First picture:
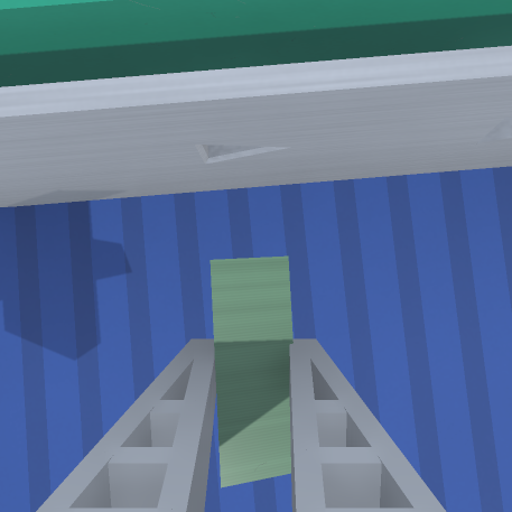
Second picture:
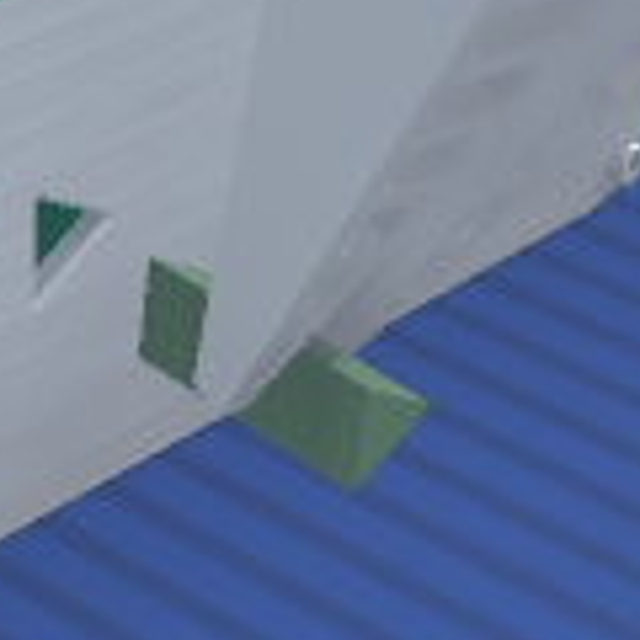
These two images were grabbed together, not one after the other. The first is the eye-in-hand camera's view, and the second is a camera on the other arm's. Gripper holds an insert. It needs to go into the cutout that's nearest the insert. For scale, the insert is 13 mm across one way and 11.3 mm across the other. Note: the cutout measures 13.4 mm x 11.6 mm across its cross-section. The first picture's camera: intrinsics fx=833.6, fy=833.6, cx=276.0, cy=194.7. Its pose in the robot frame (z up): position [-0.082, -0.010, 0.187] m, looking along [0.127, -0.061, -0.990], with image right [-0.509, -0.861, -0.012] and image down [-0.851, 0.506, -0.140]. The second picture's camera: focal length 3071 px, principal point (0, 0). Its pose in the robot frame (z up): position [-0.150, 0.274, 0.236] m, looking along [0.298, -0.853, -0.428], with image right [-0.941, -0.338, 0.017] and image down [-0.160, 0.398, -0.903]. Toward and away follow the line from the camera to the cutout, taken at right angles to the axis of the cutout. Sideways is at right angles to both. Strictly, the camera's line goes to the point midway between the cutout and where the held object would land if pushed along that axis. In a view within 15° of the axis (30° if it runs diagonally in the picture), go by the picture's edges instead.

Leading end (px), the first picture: (238, 258)
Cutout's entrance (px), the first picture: (230, 152)
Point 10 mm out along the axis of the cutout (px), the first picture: (235, 217)
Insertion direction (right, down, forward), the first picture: [-0.08, -0.99, 0.14]
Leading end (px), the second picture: (167, 296)
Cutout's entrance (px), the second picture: (63, 241)
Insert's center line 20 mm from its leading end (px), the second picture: (302, 378)
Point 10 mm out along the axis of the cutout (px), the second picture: (127, 274)
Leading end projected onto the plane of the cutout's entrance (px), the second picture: (63, 242)
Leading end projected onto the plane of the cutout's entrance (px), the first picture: (230, 152)
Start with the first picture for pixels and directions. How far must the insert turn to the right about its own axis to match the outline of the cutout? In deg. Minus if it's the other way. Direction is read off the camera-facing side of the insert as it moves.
-1
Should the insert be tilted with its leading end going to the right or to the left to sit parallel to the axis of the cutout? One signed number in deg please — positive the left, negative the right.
1
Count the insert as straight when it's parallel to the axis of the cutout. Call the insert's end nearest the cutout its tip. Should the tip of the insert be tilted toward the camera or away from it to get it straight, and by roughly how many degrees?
Away from the camera, 3°
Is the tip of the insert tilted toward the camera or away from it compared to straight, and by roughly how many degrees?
Toward the camera, 3°
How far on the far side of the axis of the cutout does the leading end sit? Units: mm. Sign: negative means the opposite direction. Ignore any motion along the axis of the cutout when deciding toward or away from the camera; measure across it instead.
0.1
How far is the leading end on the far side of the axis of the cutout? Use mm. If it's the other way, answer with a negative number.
0.1
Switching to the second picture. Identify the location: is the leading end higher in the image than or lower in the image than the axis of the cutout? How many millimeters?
0.1 mm lower
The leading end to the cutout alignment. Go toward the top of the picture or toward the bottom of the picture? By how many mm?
0.1 mm up
